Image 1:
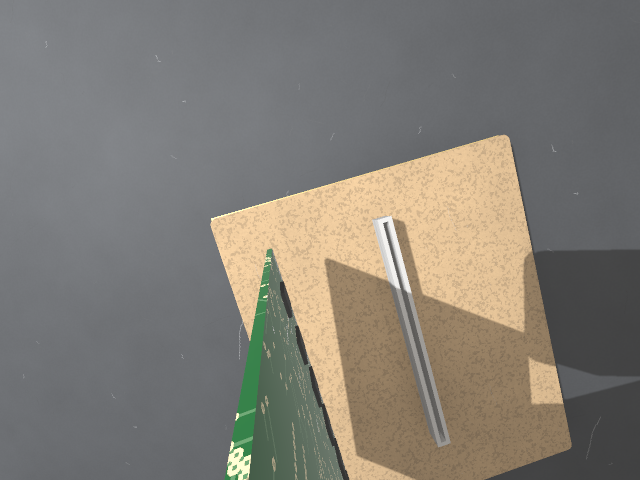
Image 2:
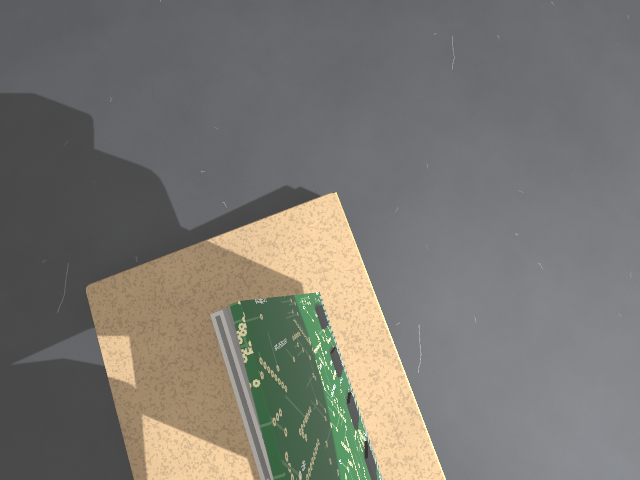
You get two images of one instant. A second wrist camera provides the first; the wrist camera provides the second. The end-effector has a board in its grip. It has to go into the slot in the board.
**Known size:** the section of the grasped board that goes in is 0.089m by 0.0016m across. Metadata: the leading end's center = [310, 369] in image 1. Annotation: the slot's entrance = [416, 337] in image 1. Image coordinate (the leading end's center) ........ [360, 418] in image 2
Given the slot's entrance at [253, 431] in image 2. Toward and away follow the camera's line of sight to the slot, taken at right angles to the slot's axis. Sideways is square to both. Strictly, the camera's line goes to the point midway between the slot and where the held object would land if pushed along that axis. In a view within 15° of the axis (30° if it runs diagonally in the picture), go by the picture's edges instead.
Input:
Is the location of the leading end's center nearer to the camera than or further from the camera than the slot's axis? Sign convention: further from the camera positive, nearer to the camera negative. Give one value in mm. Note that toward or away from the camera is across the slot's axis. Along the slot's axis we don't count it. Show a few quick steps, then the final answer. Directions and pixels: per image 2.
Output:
Image 2: leading end at [360, 418], slot at [253, 431]
Image 1: leading end at [310, 369], slot at [416, 337]
Let g be the gap along the axis, d the offset away from image 2's camera, and s the offset to the right in image 2
s ≈ 36.0 mm
In image 2 it looks -18.4 mm out along the axis: 0.59 g + 0.78 d - 0.2 s = -18.4
In image 1 it looks -15.0 mm out along the axis: 0.57 g - 0.41 d - 0.71 s = -15.0
Solving: g = 5.3 mm, d = -18.4 mm
Final answer: -18.4

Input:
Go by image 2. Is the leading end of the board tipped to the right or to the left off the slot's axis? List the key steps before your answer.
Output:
Leading end at [360, 418]
20 mm back along its center line: [358, 455]
If it were straight, that would be at [365, 464]
The difference has a component of 8.6 px to the left
At about 3.89 px/mm, that's 8.6 / 3.89 = 2.2 mm
Its rear end leans asin(2.2 / 20) = 6° that way, so its leading end points to the right
Final answer: right

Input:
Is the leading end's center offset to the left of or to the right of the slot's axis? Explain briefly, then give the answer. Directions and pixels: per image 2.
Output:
Leading end at [360, 418], slot at [253, 431]
Gap along the axis ≈ 5.6 mm
Pushed straight in, it lands at [358, 409]
Its miss has a component of 98.5 px to the right
Scale that way ≈ 2.73 px/mm
Offset = 98.5 / 2.73 = 36.1 mm
Final answer: right

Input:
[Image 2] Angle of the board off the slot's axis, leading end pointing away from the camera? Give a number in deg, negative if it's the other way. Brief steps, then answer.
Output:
Leading end at [360, 418]
20 mm back along its center line: [358, 455]
If it were straight, that would be at [365, 464]
The difference has a component of 5.9 px nearer to the camera
At about 3.96 px/mm, that's 5.9 / 3.96 = 1.5 mm
Its rear end leans asin(1.5 / 20) = 4° that way, so its leading end points further from the camera
Final answer: 4

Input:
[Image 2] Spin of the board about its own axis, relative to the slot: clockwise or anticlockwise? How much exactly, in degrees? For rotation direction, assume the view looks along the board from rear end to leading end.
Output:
0°
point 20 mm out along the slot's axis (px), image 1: [446, 369]
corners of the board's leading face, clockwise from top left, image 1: [269, 256], [274, 254], [342, 460], [338, 462]
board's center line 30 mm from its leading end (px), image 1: [326, 459]
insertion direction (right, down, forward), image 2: [0.08, 0.08, 0.99]
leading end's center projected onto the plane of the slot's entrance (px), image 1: [309, 360]
